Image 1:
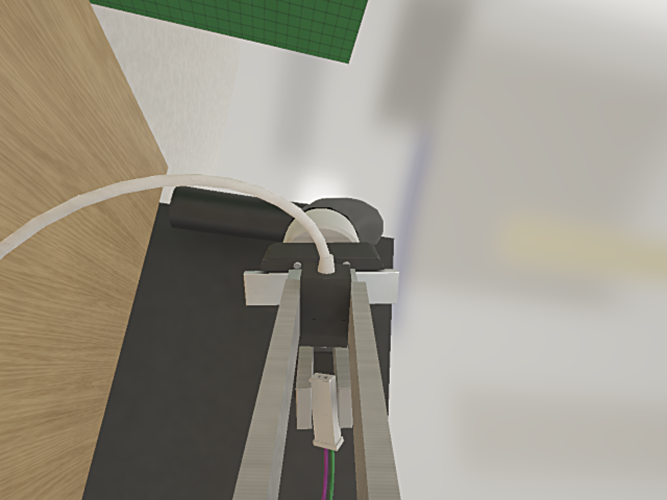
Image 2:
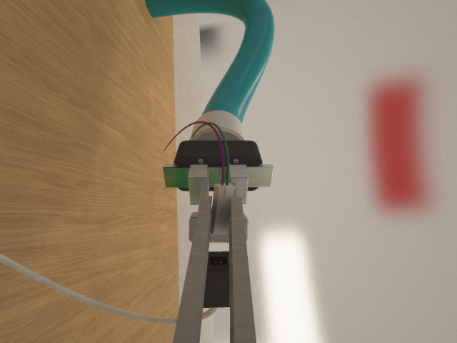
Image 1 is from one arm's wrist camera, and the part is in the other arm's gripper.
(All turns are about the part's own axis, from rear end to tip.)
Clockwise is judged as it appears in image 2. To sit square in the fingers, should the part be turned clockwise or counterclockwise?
Clockwise
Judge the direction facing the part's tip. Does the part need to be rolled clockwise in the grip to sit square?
No
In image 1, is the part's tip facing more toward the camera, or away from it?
Toward
